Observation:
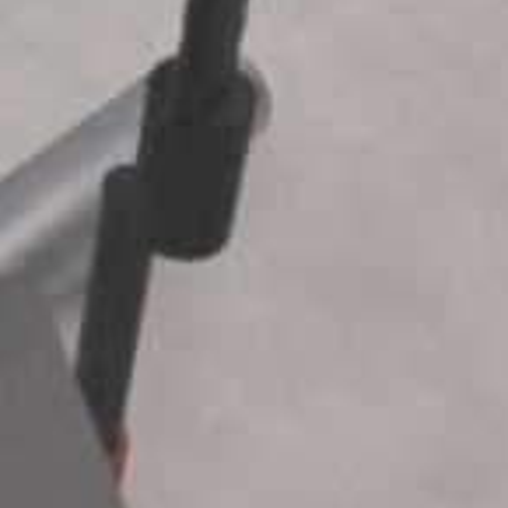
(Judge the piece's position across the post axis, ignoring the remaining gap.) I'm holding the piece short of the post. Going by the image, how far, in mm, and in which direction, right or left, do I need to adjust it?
6 mm, left

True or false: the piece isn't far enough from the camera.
True
